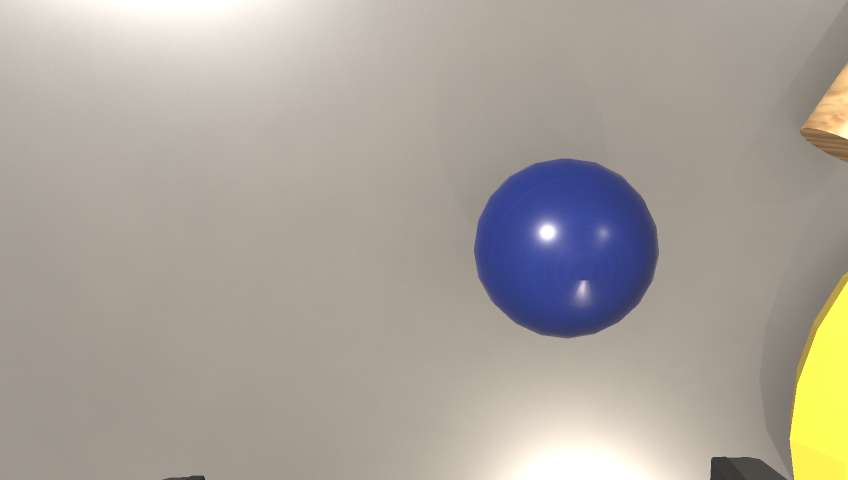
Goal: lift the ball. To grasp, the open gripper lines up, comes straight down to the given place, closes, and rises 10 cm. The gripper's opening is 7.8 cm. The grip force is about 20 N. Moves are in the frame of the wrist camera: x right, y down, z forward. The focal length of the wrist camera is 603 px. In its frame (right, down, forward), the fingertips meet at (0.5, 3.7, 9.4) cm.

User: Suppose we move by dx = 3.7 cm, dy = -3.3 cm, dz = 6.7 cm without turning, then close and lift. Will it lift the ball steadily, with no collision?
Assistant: Yes
